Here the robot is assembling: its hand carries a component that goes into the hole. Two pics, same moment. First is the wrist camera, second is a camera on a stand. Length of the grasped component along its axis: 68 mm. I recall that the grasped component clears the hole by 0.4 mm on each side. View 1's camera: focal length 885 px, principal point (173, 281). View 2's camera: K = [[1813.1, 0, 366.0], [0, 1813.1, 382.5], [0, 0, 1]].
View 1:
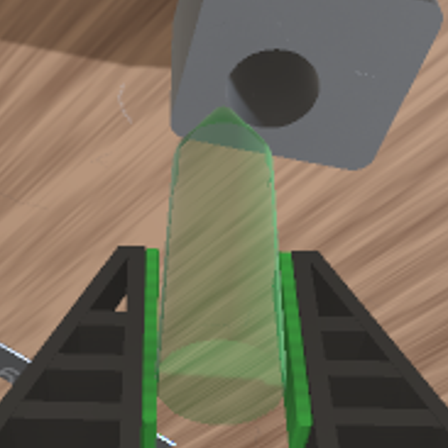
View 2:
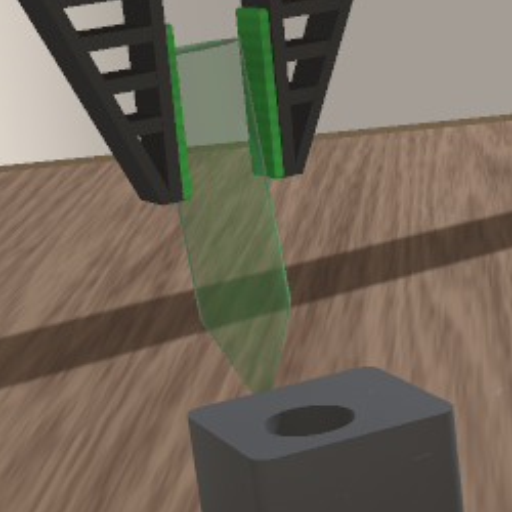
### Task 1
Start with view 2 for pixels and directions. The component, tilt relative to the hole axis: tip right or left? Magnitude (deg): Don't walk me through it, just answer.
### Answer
Right, 3.6°
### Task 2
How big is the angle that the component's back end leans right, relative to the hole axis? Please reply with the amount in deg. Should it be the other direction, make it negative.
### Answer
-3.6
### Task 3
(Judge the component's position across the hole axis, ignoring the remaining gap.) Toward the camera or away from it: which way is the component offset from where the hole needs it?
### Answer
Toward
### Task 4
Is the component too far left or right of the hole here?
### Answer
left
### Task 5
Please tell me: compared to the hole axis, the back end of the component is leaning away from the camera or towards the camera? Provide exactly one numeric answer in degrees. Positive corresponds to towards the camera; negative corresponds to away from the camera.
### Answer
-1.8
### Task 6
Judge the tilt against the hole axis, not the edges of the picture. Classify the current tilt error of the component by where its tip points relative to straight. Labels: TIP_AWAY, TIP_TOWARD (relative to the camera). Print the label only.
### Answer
TIP_TOWARD
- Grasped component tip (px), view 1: (223, 116)
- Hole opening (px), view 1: (272, 90)
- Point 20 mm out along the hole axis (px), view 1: (279, 151)
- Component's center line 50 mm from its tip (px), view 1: (221, 293)
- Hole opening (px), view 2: (309, 420)
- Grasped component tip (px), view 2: (261, 389)
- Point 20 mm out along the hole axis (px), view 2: (297, 326)
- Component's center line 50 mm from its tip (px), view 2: (212, 143)
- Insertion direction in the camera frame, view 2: [0.11, 0.95, 0.30]
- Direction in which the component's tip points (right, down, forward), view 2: [0.17, 0.95, 0.27]
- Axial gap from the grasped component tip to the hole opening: 10 mm
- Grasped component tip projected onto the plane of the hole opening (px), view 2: (267, 434)
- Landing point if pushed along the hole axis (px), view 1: (221, 88)
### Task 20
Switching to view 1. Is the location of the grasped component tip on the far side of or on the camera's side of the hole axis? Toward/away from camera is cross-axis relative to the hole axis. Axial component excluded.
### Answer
Camera's side
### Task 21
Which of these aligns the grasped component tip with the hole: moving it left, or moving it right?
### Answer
Right
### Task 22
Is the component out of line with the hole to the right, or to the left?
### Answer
left
